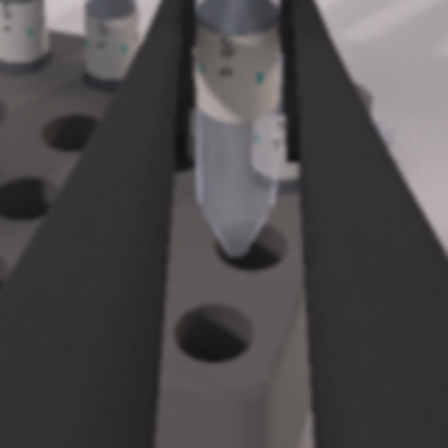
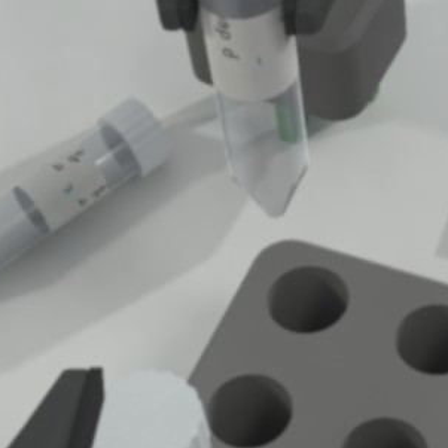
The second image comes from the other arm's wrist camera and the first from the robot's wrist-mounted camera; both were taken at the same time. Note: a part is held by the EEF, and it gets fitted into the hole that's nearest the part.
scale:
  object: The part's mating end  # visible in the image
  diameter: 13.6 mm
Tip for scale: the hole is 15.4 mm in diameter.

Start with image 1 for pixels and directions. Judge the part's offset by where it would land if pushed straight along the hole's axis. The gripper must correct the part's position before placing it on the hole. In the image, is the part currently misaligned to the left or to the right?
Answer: To the right
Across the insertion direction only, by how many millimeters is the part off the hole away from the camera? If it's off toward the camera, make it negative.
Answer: -2.9 mm
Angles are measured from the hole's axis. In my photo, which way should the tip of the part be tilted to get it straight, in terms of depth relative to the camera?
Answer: Toward the camera
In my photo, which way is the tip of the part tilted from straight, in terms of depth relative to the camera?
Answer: Away from the camera
